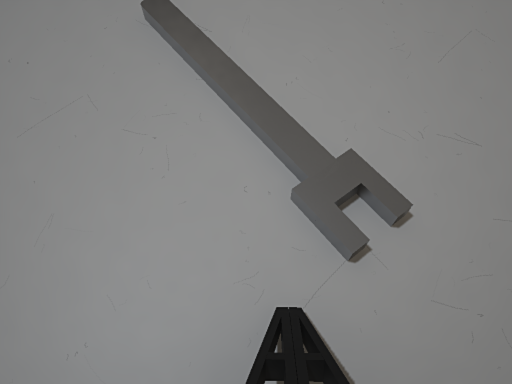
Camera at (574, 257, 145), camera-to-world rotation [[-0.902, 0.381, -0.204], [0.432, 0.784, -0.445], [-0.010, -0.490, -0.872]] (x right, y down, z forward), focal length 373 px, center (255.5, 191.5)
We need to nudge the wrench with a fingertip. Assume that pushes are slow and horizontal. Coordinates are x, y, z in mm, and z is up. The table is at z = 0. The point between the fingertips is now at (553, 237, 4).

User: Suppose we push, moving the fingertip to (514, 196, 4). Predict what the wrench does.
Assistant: It slides, and turns counterclockwise by about 10° (seen from above).
